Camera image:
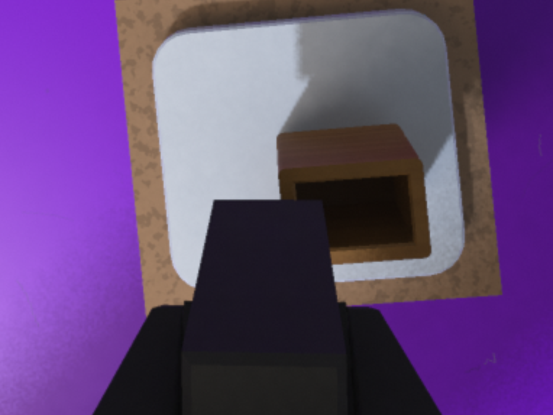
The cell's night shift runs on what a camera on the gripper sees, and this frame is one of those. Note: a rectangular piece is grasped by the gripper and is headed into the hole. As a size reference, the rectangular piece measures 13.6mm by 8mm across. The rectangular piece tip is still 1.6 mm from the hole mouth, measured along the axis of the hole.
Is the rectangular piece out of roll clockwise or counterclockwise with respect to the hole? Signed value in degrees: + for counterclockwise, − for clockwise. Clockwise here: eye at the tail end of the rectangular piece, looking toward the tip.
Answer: -5
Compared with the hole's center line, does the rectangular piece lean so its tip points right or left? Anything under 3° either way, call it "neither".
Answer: neither
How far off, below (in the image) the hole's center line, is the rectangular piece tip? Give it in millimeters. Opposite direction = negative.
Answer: 2.0
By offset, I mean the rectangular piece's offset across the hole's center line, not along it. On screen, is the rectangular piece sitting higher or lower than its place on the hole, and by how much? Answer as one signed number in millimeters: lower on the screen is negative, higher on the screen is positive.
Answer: -2.0 mm
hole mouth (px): (354, 213)
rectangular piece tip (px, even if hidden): (268, 229)
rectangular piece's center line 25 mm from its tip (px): (266, 288)
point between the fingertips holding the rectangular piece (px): (265, 326)
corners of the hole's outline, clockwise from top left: (295, 184), (407, 175), (414, 242), (301, 251)
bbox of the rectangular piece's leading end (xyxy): [220, 204, 315, 254]
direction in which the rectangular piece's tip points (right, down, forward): [0.10, -0.02, 0.99]
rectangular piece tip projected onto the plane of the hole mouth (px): (268, 226)
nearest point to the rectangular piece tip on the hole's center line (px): (355, 216)
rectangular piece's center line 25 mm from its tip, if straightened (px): (268, 288)
